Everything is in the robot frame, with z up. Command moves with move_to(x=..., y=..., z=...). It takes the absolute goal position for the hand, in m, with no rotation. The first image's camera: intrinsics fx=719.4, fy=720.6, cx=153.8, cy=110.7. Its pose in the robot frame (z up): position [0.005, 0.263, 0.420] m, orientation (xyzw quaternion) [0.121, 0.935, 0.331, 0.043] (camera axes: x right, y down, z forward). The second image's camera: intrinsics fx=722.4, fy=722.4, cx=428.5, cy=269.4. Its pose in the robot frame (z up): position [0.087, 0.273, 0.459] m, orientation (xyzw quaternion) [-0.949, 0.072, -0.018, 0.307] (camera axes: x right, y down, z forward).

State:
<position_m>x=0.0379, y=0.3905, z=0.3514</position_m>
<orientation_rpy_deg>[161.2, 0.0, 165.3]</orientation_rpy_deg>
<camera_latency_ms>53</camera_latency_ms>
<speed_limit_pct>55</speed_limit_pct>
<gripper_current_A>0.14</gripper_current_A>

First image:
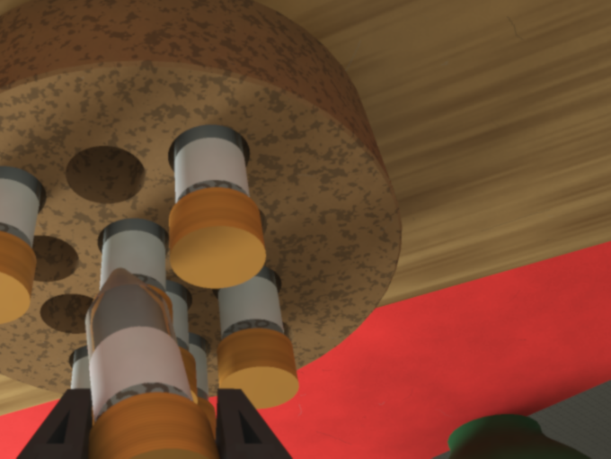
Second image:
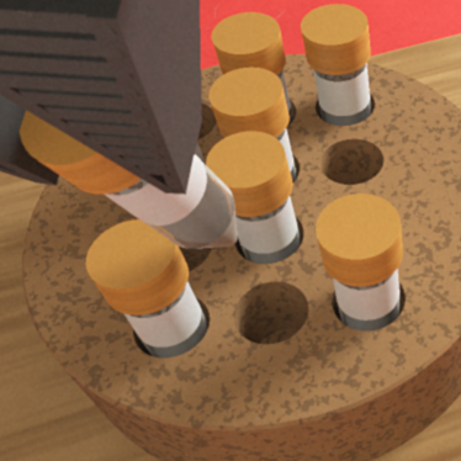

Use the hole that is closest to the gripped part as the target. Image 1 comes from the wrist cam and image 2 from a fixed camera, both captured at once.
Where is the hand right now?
x=0.0379, y=0.3905, z=0.3514
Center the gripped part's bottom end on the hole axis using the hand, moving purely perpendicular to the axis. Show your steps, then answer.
Now at x=0.0379, y=0.3905, z=0.3514
Move by x=0.0049, y=-0.0023, z=0.0000
x: 0.0379 + 0.0049 = 0.0428
y: 0.3905 - 0.0023 = 0.3882
z: 0.3514 + 0.0000 = 0.3514
=> move_to(x=0.0428, y=0.3882, z=0.3514)
